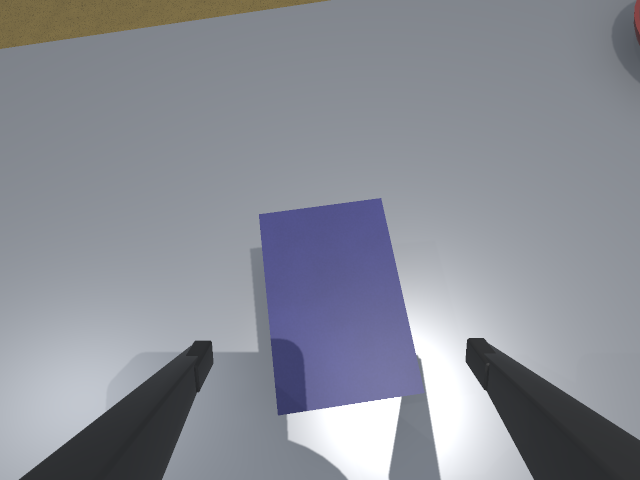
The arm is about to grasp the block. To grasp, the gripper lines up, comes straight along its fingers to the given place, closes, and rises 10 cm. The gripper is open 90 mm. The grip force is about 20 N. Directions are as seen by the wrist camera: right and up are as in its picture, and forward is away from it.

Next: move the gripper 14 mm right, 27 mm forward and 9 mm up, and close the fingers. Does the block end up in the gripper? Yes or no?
Yes
